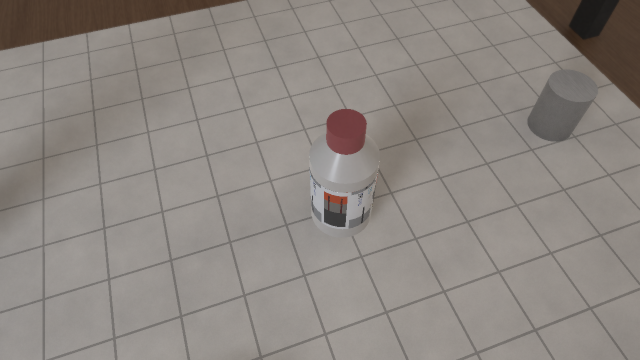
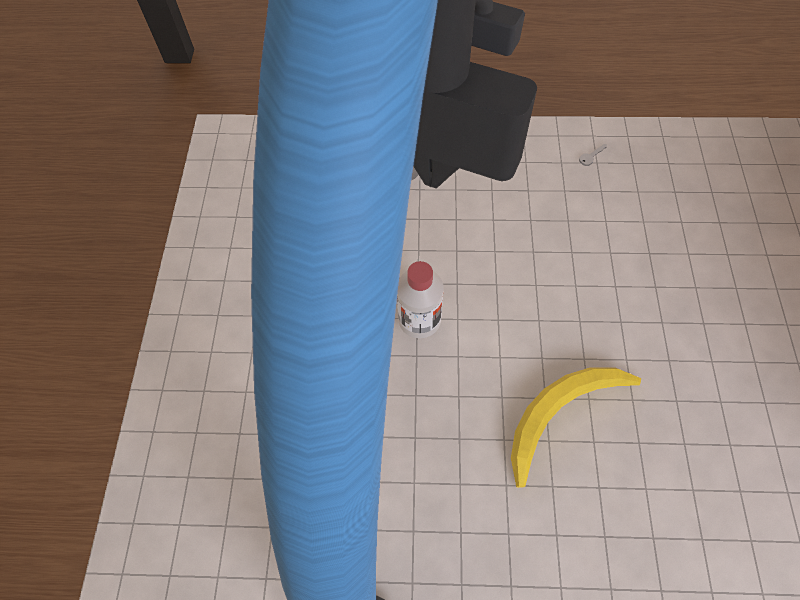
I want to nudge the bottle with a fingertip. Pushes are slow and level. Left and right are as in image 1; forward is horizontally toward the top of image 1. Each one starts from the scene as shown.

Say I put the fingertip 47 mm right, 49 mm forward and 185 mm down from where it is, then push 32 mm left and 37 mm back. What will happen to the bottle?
It starts to tip over.

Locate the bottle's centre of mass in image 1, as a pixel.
(343, 179)

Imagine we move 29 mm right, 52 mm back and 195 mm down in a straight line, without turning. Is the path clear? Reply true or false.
true

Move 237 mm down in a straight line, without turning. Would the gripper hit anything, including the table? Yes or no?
Yes
